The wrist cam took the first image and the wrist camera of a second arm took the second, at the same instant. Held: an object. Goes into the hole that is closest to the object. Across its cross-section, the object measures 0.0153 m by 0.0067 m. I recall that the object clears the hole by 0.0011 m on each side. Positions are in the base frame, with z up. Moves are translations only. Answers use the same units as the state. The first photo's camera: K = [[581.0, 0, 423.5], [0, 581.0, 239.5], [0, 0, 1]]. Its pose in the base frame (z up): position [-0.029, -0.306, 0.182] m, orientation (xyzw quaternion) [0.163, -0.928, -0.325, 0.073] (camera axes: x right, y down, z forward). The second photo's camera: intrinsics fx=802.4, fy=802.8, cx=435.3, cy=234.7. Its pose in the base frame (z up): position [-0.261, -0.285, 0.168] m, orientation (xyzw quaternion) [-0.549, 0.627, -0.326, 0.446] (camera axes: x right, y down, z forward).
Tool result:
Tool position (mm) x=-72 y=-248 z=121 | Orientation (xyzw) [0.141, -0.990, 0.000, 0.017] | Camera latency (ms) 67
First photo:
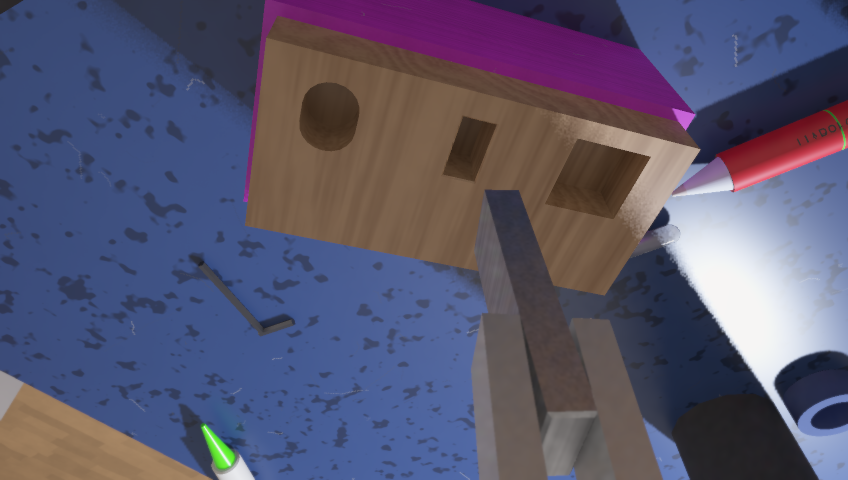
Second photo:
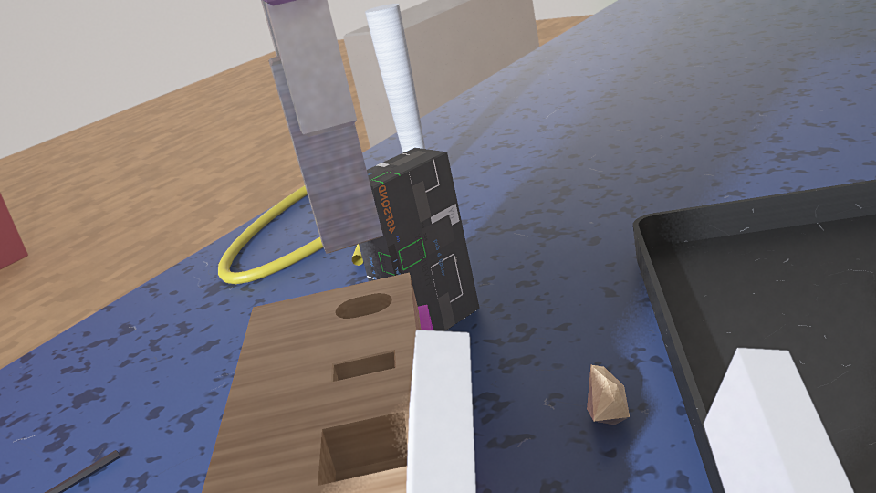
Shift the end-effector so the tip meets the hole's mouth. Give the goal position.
x=-73 y=-242 z=84
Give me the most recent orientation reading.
[0.141, -0.990, 0.000, 0.017]
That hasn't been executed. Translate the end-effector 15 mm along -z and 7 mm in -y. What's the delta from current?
x=0 y=-7 z=-15
